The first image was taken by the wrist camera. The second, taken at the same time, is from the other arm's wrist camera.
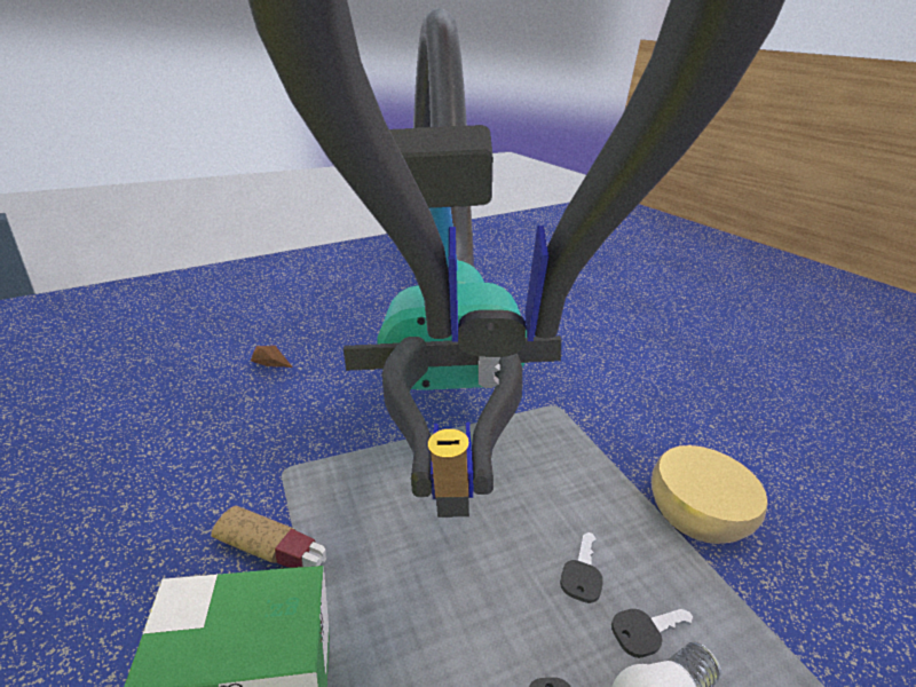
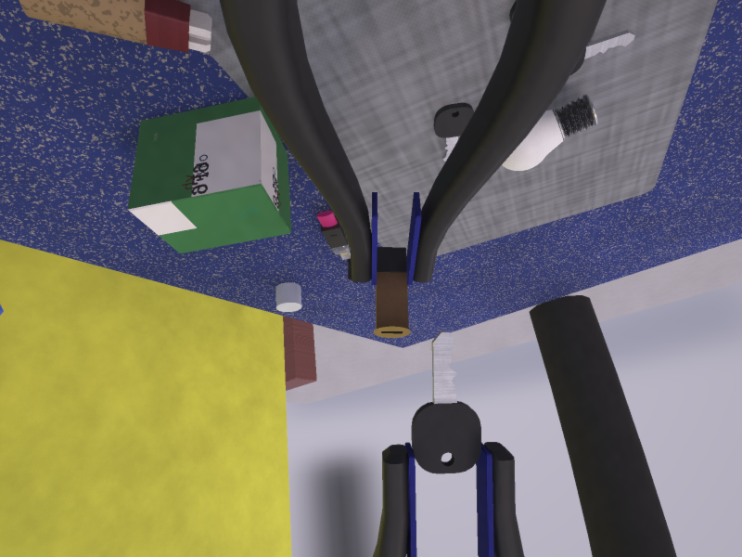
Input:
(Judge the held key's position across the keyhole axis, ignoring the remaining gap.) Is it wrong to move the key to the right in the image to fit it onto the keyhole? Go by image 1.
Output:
Yes
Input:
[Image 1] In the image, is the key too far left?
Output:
No
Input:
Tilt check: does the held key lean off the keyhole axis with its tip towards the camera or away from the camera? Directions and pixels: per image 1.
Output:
away
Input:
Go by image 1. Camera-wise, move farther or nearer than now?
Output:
Nearer
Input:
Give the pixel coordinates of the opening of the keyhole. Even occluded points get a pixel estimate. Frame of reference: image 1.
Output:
[448, 442]
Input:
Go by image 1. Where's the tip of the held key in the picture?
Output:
[488, 385]
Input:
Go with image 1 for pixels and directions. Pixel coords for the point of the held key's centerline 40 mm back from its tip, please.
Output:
[492, 317]
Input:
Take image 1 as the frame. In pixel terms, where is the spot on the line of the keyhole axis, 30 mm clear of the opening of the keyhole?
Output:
[442, 367]
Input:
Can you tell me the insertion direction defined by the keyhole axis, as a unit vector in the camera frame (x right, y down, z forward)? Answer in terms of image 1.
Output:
[0.05, 0.85, 0.52]
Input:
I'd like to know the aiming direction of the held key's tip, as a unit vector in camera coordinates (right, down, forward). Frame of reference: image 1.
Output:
[0.02, 0.57, 0.82]
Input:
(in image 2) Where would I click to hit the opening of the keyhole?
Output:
[392, 332]
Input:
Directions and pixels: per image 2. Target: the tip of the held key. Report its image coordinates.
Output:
[444, 331]
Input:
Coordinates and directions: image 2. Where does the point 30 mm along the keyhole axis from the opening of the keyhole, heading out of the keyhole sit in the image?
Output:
[393, 421]
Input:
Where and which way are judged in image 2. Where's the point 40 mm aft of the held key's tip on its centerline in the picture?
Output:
[446, 465]
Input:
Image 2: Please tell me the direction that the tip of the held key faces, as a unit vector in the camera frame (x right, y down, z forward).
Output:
[-0.02, -1.00, 0.02]
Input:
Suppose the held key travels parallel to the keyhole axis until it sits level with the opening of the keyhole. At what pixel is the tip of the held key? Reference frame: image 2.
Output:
[442, 311]
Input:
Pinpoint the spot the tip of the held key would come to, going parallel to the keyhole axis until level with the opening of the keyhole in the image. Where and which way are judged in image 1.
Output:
[488, 400]
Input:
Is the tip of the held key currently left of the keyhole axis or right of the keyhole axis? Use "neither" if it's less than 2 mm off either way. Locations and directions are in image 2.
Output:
right
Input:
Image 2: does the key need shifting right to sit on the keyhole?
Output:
no
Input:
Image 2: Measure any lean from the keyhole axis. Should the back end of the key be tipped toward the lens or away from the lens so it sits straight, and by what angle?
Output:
Toward the lens, 24°
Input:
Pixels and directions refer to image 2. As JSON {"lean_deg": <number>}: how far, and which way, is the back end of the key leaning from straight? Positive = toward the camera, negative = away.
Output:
{"lean_deg": -24}
